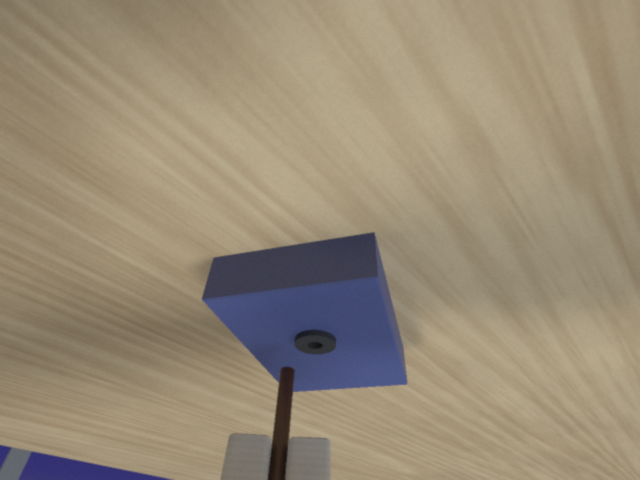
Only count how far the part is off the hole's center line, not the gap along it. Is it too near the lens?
No
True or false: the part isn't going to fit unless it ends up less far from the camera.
True
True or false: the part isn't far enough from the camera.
False
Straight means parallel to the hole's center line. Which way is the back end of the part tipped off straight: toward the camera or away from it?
The back end is tipped toward the camera.
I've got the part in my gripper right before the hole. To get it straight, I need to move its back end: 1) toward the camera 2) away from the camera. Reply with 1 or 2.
2
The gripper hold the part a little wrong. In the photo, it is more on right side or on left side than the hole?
Left side
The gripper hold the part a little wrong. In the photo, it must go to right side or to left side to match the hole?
Right side
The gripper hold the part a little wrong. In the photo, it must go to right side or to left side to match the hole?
Right side
